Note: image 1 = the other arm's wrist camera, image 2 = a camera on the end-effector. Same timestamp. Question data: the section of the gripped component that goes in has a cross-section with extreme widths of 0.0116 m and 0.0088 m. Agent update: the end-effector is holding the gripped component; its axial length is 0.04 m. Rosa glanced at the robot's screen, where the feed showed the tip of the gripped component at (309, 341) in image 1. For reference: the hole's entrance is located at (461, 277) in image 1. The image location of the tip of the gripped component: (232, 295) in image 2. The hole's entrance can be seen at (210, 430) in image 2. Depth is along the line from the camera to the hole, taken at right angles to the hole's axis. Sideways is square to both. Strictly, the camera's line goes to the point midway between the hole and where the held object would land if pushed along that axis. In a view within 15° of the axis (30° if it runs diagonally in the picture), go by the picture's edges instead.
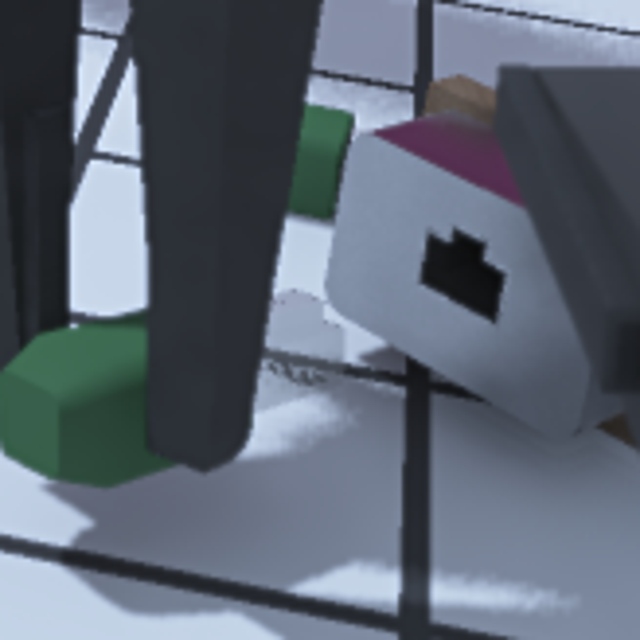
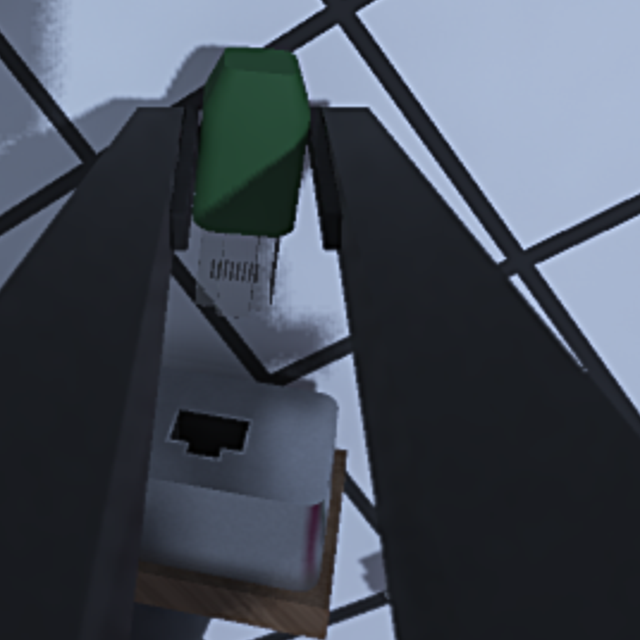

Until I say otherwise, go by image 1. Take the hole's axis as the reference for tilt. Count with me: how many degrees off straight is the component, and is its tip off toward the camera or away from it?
3 degrees, toward the camera.
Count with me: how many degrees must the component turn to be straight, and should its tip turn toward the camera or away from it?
3 degrees, away from the camera.
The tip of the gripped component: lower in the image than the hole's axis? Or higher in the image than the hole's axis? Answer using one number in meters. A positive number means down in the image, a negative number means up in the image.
+0.0008
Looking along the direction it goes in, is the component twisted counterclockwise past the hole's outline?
Yes.
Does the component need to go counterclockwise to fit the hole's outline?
No
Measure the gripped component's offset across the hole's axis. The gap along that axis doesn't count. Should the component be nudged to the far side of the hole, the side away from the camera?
No
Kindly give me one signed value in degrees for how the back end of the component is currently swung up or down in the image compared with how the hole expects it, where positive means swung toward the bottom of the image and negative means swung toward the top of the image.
-3°
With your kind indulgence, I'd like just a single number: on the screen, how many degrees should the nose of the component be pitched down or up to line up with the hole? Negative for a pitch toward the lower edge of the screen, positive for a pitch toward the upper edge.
+3°
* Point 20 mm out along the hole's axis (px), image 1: (352, 317)
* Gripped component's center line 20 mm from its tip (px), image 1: (175, 380)
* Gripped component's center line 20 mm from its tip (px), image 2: (246, 183)
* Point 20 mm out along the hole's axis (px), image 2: (213, 326)
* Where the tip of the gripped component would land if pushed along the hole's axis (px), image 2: (227, 419)
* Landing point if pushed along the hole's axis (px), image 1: (442, 291)
